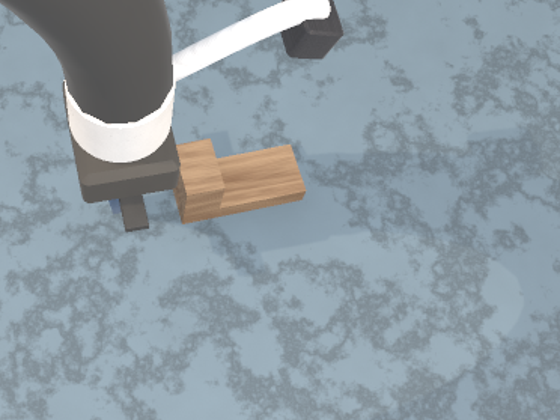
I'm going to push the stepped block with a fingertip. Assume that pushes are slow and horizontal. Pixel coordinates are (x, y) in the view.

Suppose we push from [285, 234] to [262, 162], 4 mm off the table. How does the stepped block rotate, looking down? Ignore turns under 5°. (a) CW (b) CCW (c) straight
b
